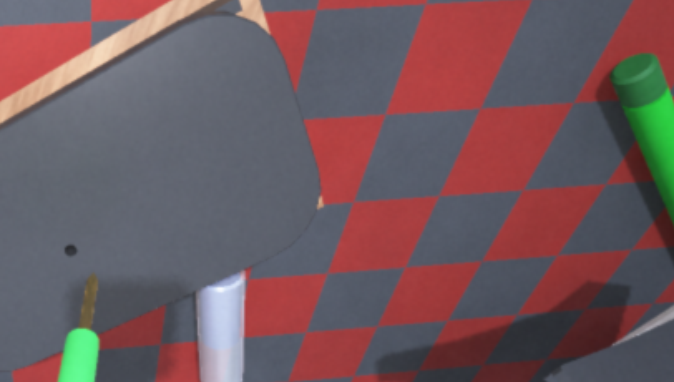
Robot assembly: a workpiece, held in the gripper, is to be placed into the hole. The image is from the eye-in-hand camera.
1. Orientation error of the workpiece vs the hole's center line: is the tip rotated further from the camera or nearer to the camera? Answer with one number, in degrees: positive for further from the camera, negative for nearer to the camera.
-3
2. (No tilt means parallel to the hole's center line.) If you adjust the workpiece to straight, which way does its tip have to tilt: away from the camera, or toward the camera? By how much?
Away from the camera, 3 degrees
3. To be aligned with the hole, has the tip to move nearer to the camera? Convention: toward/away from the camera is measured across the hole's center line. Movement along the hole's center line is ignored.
Yes
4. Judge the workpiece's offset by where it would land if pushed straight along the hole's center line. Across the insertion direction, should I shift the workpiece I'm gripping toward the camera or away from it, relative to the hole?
I should shift it toward the camera.
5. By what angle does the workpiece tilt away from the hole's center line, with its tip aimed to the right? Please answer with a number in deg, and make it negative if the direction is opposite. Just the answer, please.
8
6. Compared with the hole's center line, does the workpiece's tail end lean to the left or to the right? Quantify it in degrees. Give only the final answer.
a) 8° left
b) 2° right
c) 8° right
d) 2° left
a
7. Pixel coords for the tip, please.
(93, 272)
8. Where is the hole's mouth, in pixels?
(70, 250)
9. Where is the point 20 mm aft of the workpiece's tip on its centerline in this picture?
(86, 319)
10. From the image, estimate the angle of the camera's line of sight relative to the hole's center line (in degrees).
25
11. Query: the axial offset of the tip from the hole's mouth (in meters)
0.0096
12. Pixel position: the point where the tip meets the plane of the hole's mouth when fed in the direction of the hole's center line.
(92, 255)
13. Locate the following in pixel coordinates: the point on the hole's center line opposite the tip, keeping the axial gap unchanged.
(71, 267)
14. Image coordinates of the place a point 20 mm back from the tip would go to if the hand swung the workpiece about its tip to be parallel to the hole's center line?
(98, 314)
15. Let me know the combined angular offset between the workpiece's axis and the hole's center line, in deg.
8
